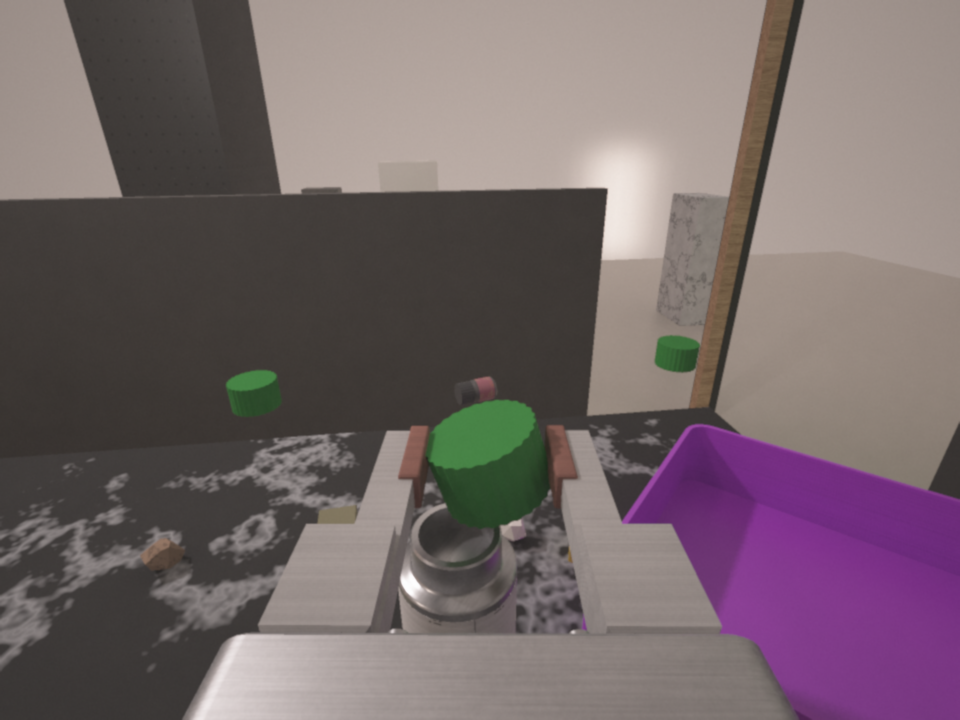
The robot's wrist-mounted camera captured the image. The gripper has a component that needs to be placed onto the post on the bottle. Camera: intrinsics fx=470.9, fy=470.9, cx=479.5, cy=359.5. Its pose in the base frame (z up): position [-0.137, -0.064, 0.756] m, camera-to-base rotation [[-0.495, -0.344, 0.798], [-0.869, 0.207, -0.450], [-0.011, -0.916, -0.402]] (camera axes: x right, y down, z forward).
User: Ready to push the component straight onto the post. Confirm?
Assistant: No. Tilt the component's top 16.6 deg right, pivoting on its lower end. Move the component 15.8 mm left and 8.9 mm towards the camera. Then push it straight on.

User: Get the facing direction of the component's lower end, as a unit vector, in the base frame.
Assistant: [-0.15, -0.24, -0.96]

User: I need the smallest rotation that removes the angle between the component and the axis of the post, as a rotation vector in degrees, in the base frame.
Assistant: [14, -9, 0]

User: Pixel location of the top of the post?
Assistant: [456, 531]

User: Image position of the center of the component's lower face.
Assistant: [499, 487]

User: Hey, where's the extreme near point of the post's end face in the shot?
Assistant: [454, 567]

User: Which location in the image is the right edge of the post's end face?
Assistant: [500, 531]

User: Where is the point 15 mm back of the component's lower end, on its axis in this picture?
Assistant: [487, 454]

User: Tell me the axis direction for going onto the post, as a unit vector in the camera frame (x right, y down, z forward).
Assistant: [0.01, 0.92, 0.40]

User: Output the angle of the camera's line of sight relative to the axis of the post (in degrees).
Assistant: 46.4

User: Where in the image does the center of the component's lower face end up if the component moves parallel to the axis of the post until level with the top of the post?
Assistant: [498, 513]

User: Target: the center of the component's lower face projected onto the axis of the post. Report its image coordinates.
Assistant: [454, 504]
